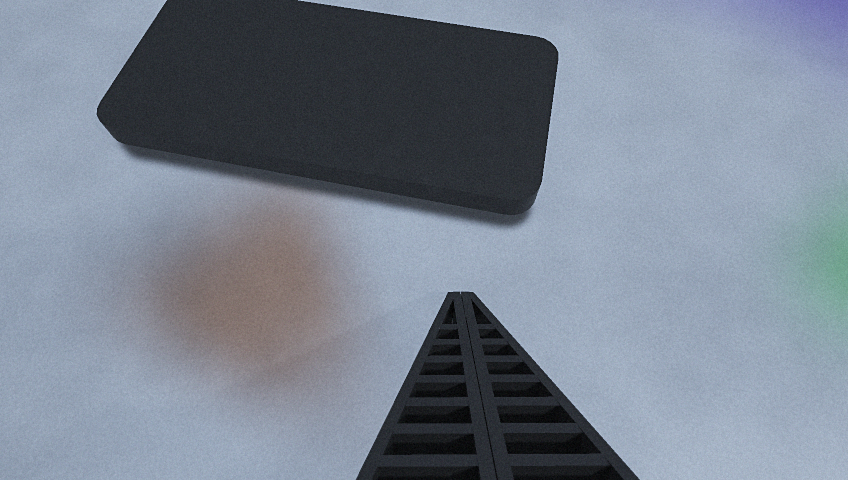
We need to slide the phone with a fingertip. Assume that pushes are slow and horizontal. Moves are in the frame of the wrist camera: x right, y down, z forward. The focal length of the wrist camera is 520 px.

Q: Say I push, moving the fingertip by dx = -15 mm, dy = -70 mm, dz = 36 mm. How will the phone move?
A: It slides, and turns counterclockwise by about 25° (seen from above).

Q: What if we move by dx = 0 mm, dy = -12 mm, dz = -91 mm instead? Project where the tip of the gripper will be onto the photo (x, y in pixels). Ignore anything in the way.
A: [530, 285]

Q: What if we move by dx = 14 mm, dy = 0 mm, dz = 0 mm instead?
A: [511, 299]
